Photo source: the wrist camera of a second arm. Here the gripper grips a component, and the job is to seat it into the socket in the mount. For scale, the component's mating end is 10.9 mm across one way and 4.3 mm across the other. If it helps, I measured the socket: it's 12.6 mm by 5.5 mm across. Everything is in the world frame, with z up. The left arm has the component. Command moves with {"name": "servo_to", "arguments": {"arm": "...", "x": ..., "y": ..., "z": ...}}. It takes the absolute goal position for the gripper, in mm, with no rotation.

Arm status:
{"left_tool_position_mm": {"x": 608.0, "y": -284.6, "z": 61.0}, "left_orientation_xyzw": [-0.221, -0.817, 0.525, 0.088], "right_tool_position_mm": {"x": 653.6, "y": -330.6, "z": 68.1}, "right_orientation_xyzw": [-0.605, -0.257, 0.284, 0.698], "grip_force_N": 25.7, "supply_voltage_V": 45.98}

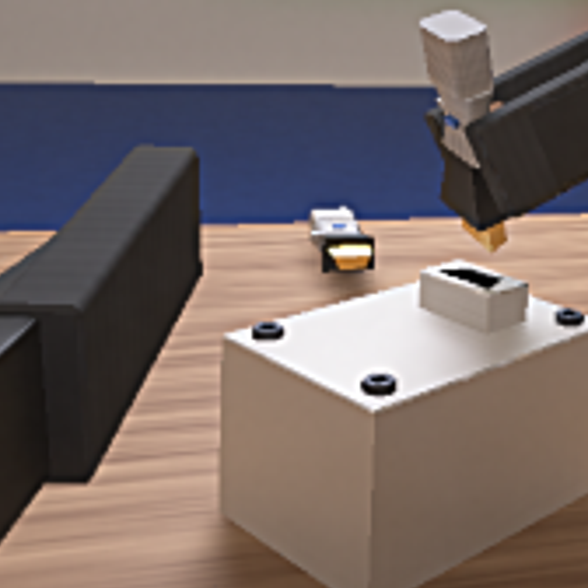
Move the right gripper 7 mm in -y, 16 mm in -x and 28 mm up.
{"name": "servo_to", "arguments": {"arm": "right", "x": 637.6, "y": -337.6, "z": 96.1}}
